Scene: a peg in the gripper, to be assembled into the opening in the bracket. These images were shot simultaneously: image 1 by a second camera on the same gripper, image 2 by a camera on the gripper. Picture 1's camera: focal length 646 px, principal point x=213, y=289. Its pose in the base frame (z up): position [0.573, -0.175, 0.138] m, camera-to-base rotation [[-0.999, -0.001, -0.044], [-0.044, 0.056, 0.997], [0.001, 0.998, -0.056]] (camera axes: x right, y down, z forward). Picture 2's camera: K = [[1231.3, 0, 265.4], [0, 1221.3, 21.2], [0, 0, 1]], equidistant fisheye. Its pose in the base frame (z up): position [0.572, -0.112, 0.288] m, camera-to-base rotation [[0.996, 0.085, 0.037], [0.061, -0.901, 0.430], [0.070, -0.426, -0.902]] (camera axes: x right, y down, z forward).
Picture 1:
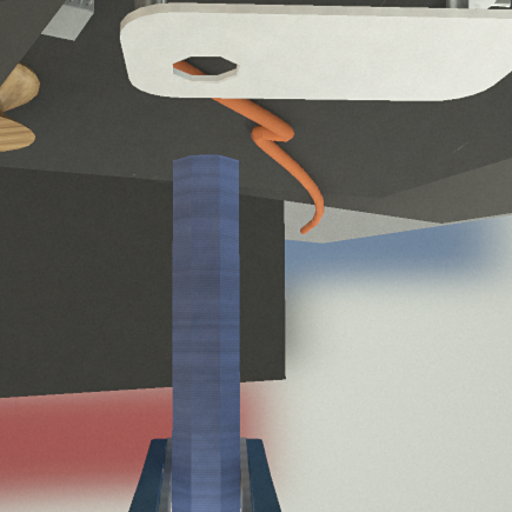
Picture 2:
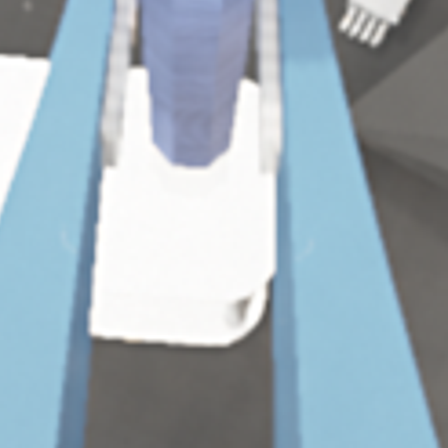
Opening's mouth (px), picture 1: x=205, y=70
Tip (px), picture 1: x=206, y=164
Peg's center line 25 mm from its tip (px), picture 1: x=206, y=286
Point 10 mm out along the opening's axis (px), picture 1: x=205, y=117
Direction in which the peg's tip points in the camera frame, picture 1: [0.00, -1.00, 0.08]
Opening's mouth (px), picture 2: x=191, y=159
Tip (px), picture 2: x=191, y=129
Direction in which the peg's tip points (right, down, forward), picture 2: [-0.07, 0.41, 0.91]
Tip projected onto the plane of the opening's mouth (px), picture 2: x=190, y=169
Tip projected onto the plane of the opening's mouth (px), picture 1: x=205, y=67
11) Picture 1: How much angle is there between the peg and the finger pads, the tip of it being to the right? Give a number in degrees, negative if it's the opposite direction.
-0.1
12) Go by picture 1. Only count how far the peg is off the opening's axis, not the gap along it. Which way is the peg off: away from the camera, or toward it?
toward
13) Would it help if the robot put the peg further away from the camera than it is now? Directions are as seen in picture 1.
Yes
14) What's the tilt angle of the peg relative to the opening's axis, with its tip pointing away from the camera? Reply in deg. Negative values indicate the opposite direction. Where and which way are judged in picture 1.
1.3
